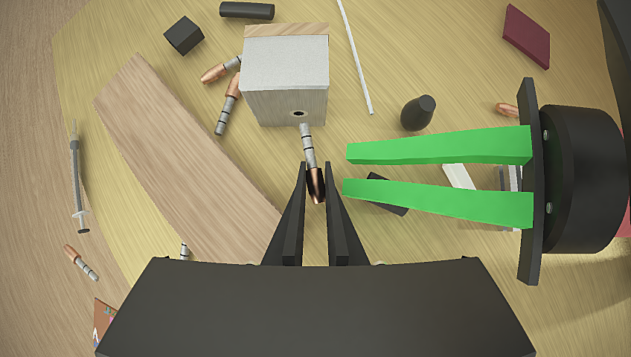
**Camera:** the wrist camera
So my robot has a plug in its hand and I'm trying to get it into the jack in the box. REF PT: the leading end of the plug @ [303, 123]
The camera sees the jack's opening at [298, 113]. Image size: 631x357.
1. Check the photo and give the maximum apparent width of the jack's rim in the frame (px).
11
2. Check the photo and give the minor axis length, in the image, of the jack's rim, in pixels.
4
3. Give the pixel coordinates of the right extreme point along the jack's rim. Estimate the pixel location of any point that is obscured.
[304, 113]
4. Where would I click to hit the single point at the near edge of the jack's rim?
[298, 111]
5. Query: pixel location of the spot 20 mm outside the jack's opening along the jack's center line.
[298, 144]
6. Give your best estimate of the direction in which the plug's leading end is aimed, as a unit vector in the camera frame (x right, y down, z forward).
[-0.19, -0.97, 0.14]
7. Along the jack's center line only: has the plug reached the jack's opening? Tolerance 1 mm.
No
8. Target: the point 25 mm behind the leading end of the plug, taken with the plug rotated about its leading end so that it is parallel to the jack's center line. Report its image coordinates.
[303, 162]
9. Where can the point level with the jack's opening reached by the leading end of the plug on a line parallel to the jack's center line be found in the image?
[303, 114]
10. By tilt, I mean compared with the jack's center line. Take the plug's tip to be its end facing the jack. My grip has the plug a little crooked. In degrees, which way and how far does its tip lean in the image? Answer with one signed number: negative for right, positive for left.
11°
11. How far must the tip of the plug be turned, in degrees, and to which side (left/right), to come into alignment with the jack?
11 degrees, right
